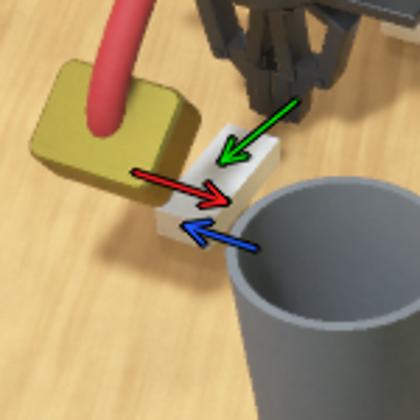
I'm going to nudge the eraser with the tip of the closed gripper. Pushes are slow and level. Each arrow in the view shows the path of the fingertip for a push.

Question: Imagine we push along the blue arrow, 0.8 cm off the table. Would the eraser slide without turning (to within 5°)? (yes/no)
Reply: no

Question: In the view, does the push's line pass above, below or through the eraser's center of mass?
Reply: Below it

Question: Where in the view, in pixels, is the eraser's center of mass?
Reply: (218, 185)

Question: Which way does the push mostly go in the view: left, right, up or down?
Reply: left
